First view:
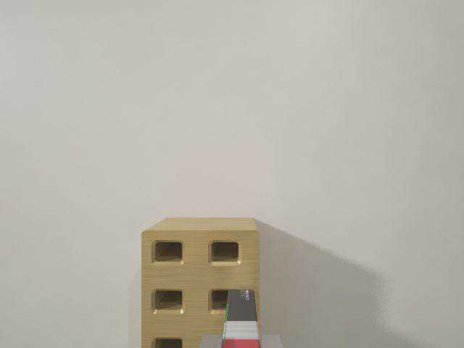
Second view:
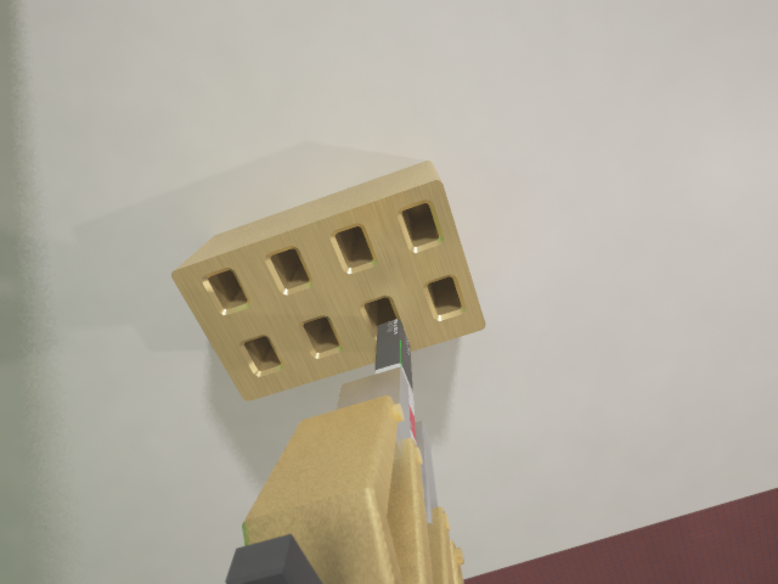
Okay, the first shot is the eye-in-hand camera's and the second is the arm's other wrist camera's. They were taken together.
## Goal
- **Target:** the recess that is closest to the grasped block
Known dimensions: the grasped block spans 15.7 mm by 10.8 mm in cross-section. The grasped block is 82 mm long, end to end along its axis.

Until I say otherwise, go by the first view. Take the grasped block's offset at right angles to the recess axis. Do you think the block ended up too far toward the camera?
Yes
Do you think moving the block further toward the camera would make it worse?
Yes
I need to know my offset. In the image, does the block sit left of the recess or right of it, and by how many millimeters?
Right of it, 10 mm
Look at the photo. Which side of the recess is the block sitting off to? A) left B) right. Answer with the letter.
B
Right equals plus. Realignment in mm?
-10 mm
